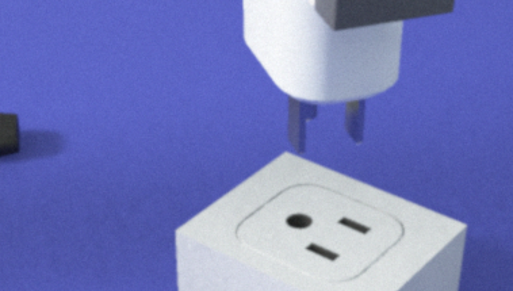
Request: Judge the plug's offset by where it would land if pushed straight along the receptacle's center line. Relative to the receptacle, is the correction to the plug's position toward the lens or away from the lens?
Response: Away from the lens

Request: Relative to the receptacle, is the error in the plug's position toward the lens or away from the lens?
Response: Toward the lens

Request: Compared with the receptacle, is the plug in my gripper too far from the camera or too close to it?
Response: It's too close to the camera.

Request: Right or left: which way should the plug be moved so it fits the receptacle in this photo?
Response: right

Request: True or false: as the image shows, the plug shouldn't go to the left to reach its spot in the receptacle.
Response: True

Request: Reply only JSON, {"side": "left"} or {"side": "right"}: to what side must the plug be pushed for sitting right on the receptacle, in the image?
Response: {"side": "right"}

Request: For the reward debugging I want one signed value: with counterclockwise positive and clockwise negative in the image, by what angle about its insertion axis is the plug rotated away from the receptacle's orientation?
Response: -34°

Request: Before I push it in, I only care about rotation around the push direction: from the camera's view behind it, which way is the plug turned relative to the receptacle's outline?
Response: Clockwise
